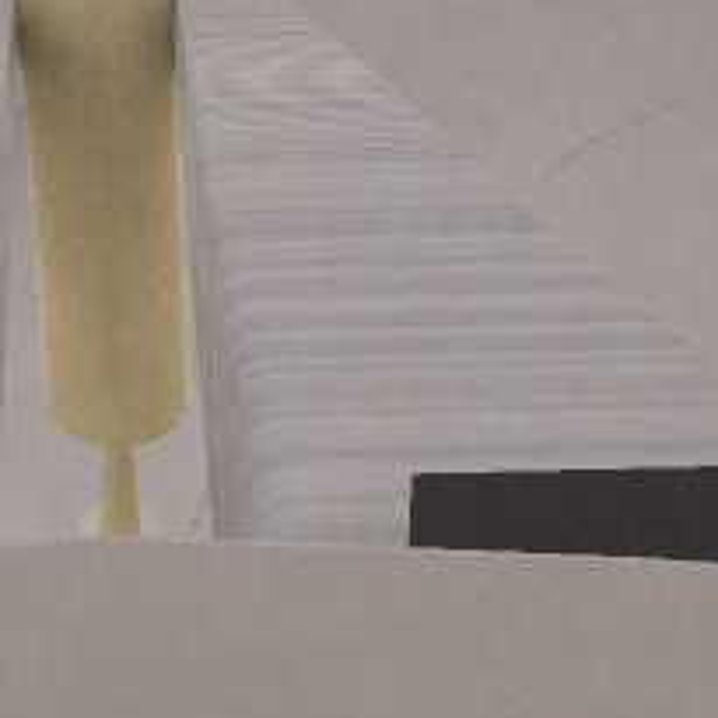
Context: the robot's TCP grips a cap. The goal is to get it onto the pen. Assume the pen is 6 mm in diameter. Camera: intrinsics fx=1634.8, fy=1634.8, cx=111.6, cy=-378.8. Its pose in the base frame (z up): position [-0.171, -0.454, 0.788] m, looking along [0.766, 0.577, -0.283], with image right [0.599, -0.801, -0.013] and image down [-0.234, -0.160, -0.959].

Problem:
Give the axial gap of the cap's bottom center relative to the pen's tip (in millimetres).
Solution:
3.1 mm
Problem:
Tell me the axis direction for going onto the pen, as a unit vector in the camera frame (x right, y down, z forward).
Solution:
[0.01, 0.96, 0.28]
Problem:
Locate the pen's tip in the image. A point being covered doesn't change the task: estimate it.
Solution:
(118, 436)
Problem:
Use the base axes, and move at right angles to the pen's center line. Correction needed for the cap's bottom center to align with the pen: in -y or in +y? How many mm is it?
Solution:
0.0 mm
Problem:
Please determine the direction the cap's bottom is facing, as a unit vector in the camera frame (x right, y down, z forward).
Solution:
[0.05, 0.96, 0.28]
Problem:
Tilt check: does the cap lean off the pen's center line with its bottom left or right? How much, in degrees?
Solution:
right, 2°
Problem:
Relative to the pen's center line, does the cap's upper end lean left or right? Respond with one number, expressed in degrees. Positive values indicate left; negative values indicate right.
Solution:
2
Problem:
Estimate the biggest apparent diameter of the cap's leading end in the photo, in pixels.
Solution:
144 px
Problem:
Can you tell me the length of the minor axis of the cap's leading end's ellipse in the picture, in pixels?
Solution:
106 px
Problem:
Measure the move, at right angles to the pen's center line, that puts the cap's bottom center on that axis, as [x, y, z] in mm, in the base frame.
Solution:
[0.0, 0.0, 0.0]
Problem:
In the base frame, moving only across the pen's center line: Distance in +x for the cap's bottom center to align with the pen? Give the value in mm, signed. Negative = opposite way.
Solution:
0.0
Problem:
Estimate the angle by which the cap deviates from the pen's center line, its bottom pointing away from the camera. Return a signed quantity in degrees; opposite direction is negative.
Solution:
0
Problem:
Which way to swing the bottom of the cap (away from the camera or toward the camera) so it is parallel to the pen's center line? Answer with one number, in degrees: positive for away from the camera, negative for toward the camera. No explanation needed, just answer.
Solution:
0
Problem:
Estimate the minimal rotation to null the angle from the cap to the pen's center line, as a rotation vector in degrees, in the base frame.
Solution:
[2, 1, 0]
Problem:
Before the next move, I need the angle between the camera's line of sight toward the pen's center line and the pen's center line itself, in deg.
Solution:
47°
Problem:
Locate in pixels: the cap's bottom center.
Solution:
(118, 396)
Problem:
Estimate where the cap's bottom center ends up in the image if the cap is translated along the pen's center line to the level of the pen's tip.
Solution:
(119, 436)
